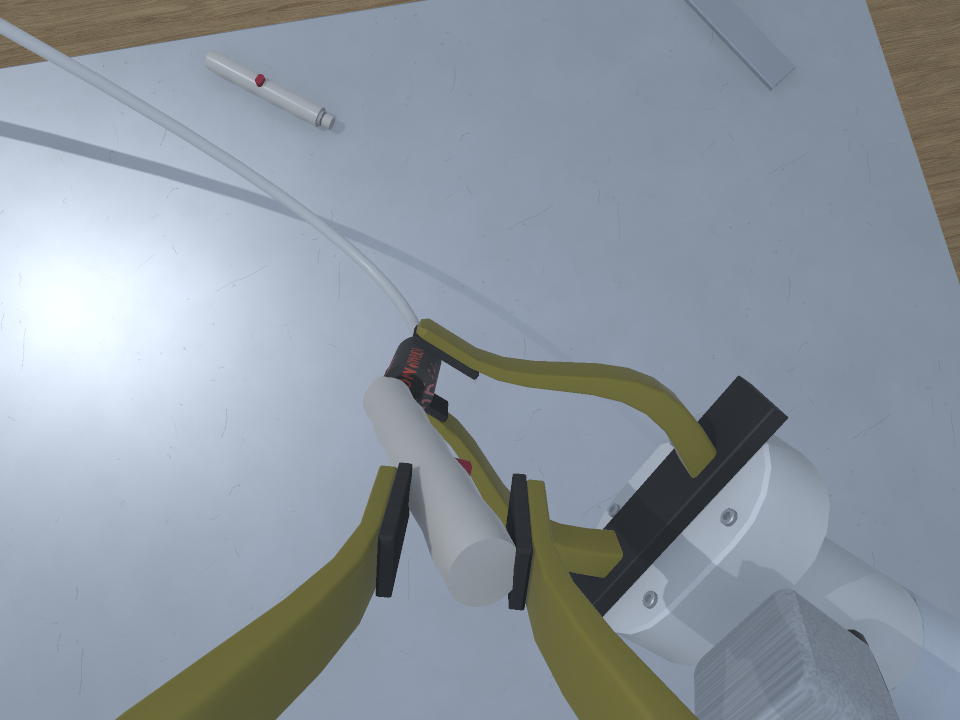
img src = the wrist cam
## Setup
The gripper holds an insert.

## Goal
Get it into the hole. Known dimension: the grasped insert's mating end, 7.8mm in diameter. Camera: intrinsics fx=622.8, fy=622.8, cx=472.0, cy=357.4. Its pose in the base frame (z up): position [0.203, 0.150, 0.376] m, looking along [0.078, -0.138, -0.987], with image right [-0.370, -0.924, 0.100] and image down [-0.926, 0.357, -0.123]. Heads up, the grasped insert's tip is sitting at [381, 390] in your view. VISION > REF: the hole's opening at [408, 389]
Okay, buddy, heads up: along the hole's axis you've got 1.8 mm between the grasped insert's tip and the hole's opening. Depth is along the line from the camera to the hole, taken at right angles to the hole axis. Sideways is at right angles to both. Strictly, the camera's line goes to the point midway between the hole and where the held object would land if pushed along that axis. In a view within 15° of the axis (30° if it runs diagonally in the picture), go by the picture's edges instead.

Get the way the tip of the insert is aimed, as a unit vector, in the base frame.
[0.44, 0.07, -0.89]
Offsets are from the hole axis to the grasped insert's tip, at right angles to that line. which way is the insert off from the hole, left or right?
left
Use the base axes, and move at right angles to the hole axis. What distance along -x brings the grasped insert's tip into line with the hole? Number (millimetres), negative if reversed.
+2.7
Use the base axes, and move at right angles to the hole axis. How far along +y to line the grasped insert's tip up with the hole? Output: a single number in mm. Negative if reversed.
-5.8
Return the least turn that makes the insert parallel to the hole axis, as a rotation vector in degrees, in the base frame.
[-18, 3, -9]
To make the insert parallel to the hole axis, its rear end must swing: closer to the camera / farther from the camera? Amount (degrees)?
Farther, 10°
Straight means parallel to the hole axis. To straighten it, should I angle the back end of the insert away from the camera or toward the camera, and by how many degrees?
Away from the camera, 10 degrees
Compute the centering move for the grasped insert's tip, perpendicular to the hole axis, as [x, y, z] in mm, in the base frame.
[-2.7, -5.8, 0.7]
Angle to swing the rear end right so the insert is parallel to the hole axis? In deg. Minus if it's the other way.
-18
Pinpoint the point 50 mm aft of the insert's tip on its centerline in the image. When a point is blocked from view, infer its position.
[432, 480]
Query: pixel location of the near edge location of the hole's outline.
[413, 374]
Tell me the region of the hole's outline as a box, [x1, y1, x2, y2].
[391, 373, 424, 404]
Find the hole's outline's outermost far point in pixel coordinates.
[402, 403]
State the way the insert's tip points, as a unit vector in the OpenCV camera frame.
[-0.32, -0.28, 0.91]
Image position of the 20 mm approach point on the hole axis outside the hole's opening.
[396, 423]
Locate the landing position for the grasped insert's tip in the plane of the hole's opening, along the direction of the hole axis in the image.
[382, 387]
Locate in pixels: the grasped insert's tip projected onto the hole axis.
[407, 391]
